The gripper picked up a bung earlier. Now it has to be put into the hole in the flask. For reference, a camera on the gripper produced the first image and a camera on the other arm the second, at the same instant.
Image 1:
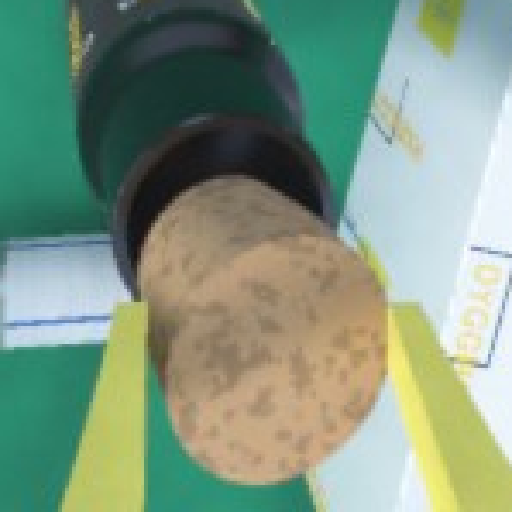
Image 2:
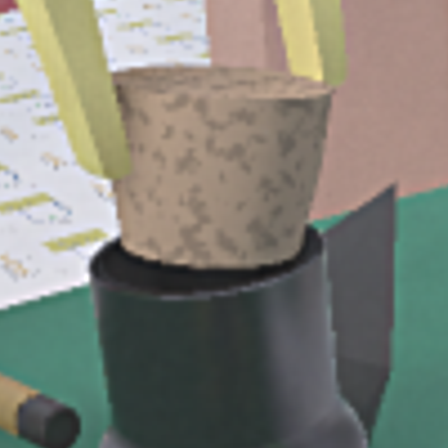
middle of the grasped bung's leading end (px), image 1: (220, 261)
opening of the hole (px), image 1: (226, 226)
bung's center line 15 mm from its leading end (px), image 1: (257, 318)
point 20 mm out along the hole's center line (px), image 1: (252, 303)
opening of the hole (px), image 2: (205, 250)
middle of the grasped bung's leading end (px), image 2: (210, 243)
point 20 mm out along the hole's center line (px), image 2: (191, 122)
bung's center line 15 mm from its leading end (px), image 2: (215, 143)
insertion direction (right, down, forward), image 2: [0.06, 0.90, 0.42]
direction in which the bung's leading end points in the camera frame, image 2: [-0.08, 0.94, 0.32]
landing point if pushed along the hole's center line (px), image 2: (212, 258)
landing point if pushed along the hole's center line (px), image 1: (217, 252)
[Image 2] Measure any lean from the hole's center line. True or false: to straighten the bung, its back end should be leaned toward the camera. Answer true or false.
true
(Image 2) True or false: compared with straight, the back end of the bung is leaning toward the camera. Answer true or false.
false
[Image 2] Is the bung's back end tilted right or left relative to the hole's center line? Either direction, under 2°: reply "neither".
right
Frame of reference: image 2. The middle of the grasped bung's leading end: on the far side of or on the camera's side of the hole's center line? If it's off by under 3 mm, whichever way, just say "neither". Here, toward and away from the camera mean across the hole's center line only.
camera's side
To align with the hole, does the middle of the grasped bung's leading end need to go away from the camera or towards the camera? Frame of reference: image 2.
away
